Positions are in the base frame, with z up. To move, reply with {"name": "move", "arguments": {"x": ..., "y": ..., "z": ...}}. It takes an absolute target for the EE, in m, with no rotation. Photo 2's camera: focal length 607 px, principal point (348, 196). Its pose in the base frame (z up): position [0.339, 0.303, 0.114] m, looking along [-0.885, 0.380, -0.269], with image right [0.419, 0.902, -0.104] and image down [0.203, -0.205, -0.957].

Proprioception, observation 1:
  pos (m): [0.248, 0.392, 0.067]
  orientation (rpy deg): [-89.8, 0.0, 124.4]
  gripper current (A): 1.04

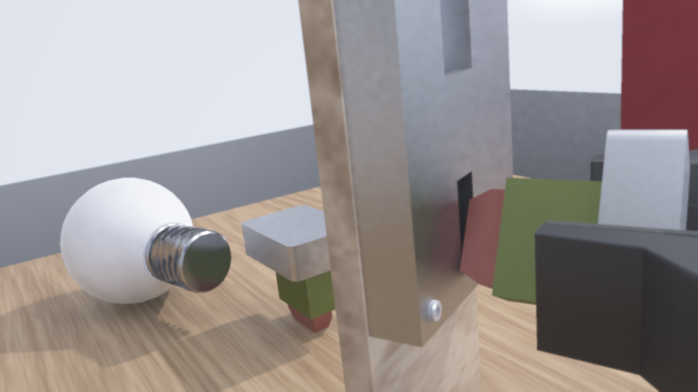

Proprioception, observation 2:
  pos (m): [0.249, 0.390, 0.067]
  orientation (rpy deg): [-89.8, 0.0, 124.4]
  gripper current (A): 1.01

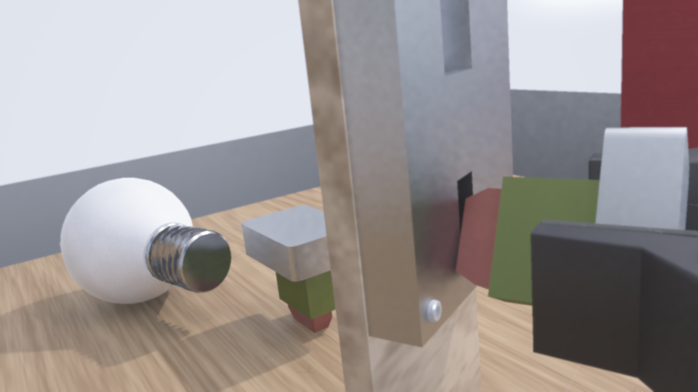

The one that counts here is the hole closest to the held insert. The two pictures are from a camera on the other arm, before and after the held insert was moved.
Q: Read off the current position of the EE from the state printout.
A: [0.249, 0.390, 0.067]
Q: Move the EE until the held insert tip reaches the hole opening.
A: {"name": "move", "arguments": {"x": 0.248, "y": 0.392, "z": 0.070}}
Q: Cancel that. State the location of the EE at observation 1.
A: [0.248, 0.392, 0.067]
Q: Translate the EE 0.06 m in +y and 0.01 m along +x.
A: {"name": "move", "arguments": {"x": 0.259, "y": 0.450, "z": 0.067}}
